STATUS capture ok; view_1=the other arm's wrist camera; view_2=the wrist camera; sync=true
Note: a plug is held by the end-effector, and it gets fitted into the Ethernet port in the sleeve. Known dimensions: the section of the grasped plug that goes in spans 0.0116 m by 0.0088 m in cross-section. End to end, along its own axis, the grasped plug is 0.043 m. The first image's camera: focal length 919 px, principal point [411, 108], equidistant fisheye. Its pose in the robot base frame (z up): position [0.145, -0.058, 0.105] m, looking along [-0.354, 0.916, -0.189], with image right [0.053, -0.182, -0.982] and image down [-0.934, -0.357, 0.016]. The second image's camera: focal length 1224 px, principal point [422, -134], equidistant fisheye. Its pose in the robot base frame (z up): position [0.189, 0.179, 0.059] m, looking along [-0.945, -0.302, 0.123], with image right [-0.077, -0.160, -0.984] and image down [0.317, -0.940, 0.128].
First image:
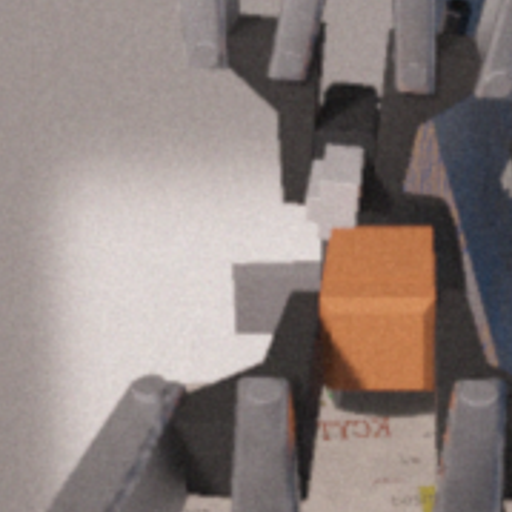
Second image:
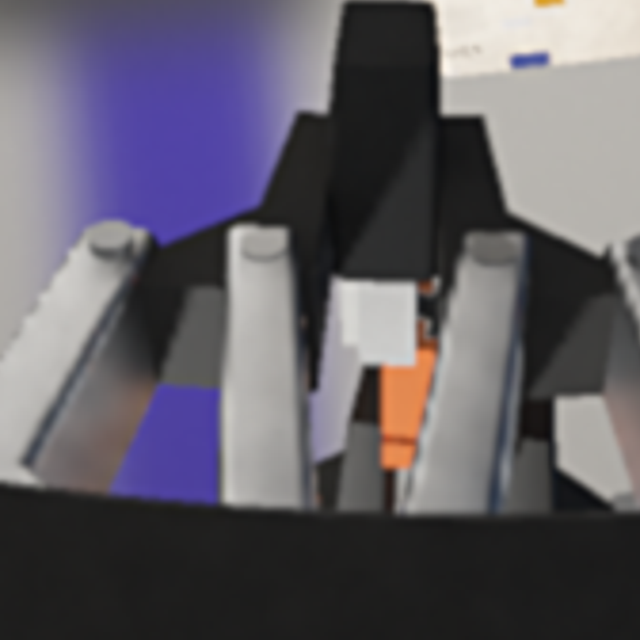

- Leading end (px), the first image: [337, 212]
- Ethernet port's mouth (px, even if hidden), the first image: [382, 271]
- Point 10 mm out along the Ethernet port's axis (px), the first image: [383, 243]
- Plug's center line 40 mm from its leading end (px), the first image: [349, 120]
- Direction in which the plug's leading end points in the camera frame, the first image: [0.01, 0.39, -0.92]
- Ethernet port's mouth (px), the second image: [458, 310]
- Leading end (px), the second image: [388, 334]
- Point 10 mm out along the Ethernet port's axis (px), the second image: [461, 249]
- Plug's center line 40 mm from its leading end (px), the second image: [386, 55]
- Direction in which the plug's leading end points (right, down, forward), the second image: [-0.01, 0.94, 0.35]
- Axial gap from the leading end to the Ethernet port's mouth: 3 mm
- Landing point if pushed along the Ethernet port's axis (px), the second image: [388, 352]
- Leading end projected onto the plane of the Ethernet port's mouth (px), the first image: [336, 221]

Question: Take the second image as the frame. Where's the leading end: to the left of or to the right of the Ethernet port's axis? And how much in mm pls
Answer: Left, 9 mm

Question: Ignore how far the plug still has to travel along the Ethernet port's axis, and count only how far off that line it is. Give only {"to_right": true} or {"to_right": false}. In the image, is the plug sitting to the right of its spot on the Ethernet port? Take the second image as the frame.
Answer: {"to_right": false}

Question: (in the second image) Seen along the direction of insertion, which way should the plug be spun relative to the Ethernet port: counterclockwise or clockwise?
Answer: It should be spun clockwise.

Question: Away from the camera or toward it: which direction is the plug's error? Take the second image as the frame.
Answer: Toward the camera.
